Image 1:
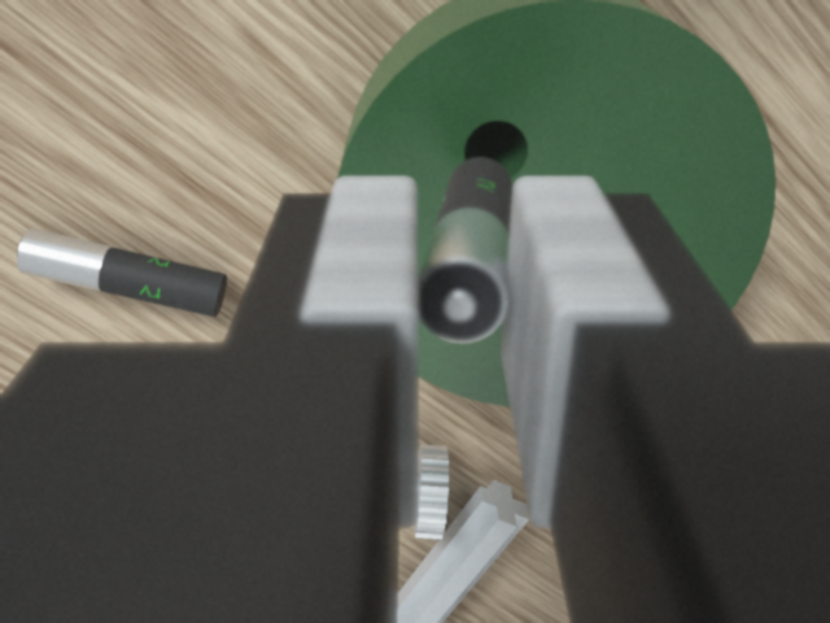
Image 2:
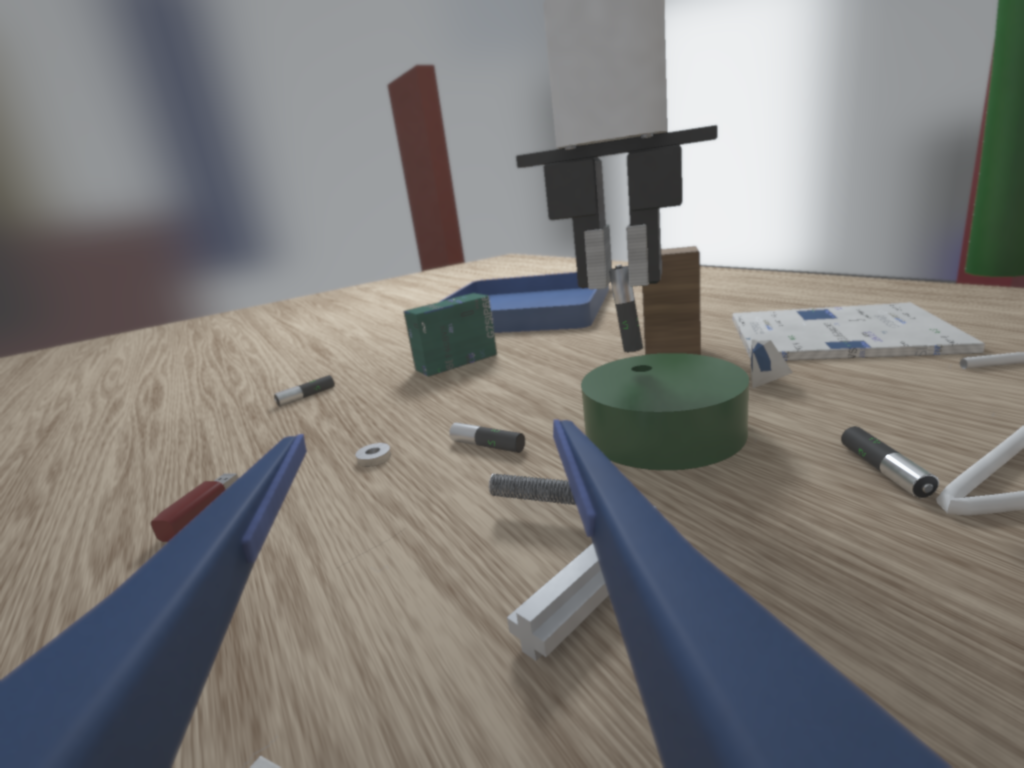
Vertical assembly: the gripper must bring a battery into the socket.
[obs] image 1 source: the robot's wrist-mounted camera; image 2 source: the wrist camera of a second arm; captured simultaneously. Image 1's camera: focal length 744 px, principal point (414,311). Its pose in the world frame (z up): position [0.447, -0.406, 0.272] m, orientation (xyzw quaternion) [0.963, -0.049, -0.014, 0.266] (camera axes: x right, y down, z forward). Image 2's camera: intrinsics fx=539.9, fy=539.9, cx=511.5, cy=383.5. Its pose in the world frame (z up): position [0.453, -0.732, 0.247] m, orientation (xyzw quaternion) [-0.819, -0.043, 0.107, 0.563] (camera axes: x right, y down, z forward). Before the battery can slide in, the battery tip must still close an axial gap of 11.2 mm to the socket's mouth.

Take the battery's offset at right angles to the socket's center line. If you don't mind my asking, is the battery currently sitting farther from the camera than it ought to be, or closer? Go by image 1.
farther
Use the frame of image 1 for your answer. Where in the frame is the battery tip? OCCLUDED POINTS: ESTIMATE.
(480,188)
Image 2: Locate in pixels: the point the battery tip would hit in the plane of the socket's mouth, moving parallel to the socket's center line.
(634,370)
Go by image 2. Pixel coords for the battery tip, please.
(633,350)
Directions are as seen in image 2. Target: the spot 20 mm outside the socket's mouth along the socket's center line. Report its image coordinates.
(639,332)
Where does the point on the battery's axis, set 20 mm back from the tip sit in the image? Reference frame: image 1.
(472,229)
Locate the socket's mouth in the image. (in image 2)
(641,368)
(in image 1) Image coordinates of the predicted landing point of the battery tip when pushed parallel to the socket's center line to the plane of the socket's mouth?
(475,164)
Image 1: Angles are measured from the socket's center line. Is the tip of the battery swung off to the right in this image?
Yes.
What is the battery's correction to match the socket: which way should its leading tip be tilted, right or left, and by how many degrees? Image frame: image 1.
Left, 6 degrees
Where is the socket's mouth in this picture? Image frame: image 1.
(496,152)
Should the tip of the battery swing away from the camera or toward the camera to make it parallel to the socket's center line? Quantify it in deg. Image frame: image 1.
7 deg toward
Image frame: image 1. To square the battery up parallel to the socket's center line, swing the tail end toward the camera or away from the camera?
away
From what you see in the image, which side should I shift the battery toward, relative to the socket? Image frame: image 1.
The right
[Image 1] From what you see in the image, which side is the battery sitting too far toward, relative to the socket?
The left
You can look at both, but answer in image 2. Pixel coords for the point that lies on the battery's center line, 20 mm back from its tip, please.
(626,313)
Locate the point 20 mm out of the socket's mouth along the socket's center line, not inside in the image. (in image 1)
(508,195)
